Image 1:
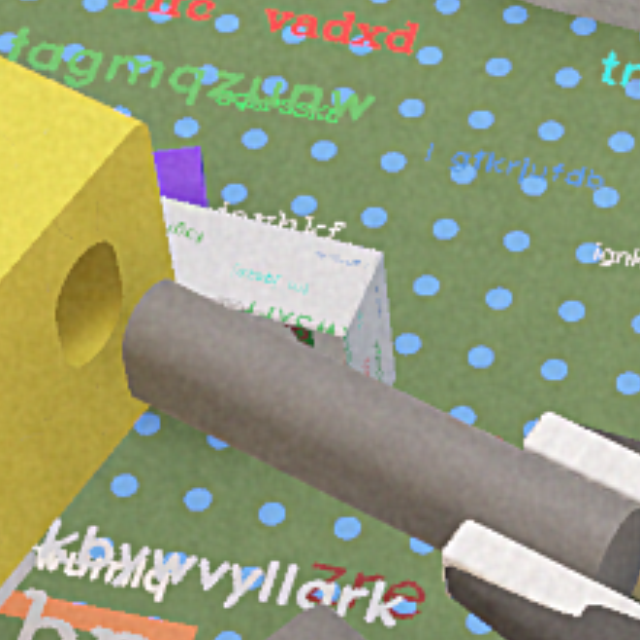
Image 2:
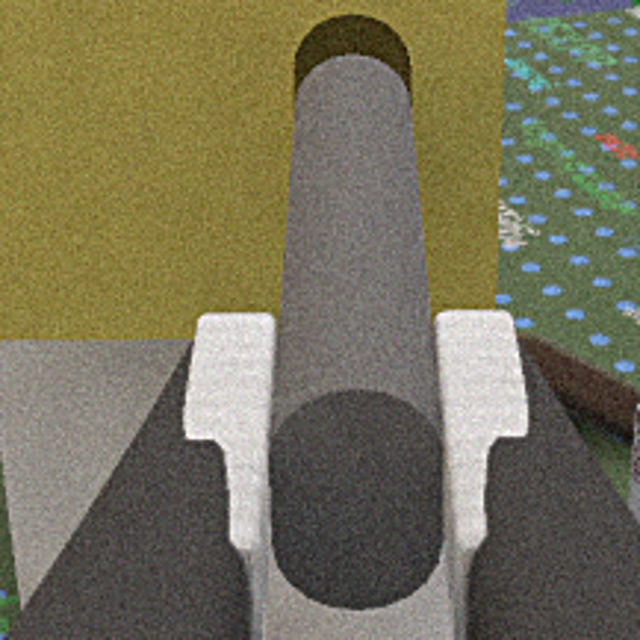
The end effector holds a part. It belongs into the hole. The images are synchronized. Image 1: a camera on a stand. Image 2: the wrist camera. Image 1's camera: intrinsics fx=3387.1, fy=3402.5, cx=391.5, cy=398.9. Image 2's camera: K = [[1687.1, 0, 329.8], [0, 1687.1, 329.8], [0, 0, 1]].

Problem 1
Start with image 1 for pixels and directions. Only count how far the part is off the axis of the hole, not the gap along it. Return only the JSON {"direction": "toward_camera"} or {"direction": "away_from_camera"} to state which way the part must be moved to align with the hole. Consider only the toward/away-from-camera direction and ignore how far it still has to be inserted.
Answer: {"direction": "toward_camera"}
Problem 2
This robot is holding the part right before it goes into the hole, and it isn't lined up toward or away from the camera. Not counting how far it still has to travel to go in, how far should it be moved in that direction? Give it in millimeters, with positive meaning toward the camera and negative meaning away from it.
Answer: +0.7 mm
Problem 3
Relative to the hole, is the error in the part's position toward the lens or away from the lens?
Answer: Away from the lens
